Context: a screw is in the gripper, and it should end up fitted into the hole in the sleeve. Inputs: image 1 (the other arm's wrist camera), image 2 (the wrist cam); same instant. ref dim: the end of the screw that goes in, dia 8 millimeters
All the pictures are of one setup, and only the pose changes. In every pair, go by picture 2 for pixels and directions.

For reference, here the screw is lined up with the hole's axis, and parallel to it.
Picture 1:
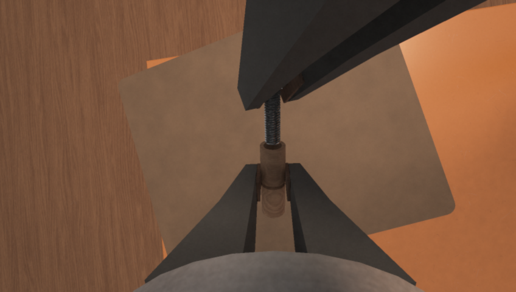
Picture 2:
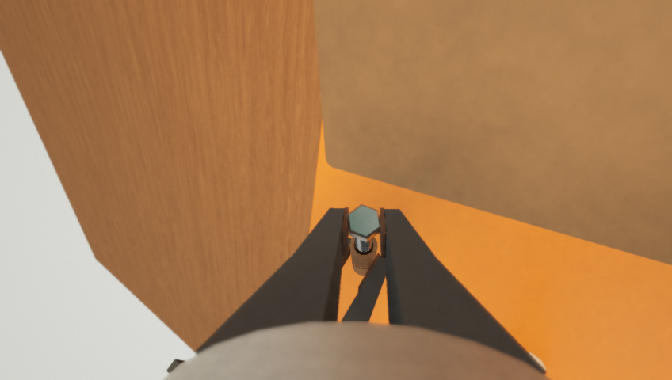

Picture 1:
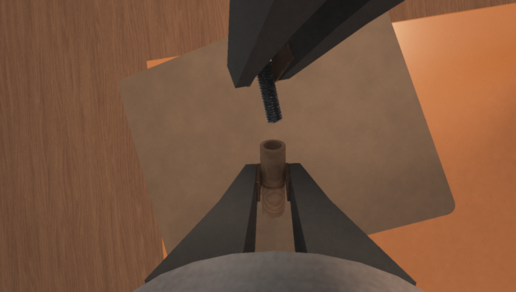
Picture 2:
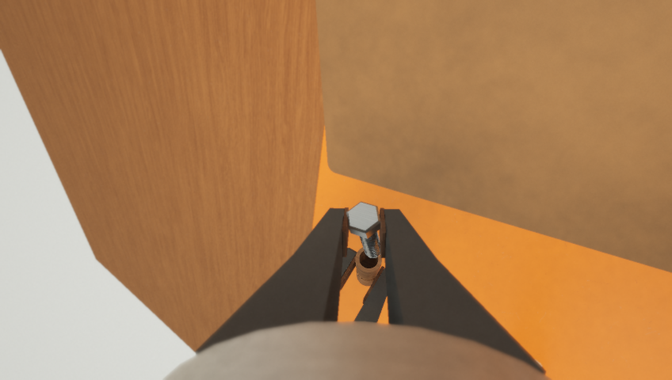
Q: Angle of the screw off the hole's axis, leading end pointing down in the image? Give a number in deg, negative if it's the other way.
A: +9
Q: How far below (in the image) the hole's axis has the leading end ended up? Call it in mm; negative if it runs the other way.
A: -0.9
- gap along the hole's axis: 12.9 mm
